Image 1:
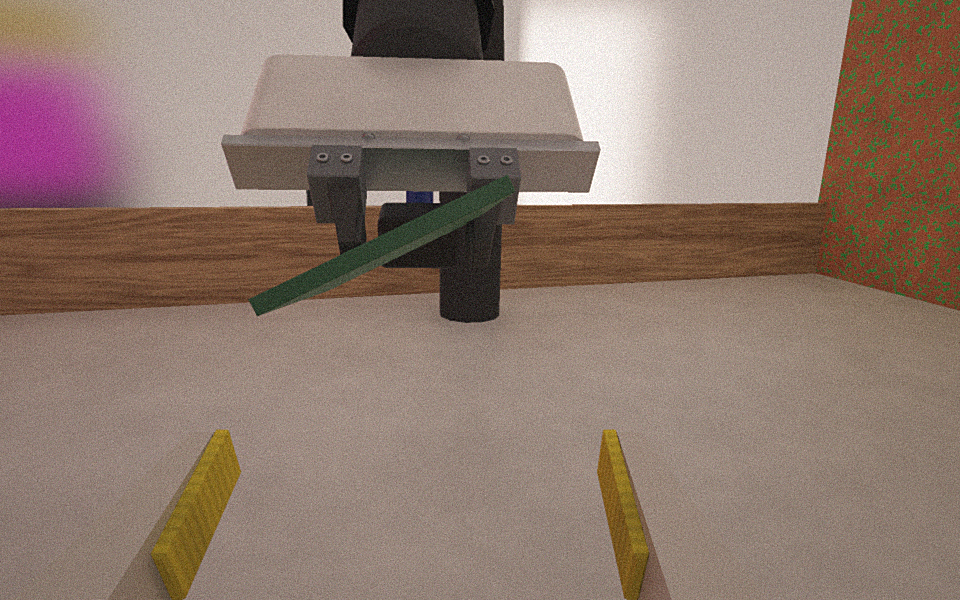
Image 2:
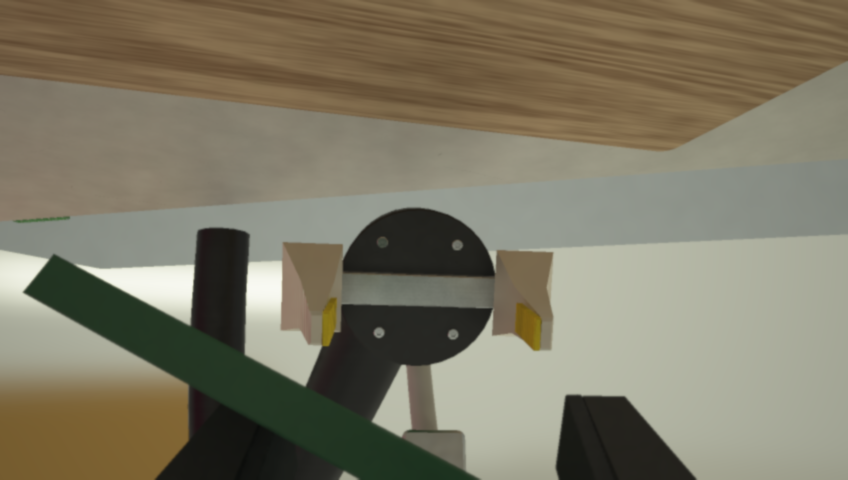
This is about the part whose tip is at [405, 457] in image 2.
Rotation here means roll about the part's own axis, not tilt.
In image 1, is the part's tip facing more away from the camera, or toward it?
toward

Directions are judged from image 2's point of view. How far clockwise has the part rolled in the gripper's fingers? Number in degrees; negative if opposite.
25.9

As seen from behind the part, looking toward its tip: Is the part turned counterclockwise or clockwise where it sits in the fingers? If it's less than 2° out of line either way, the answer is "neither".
clockwise
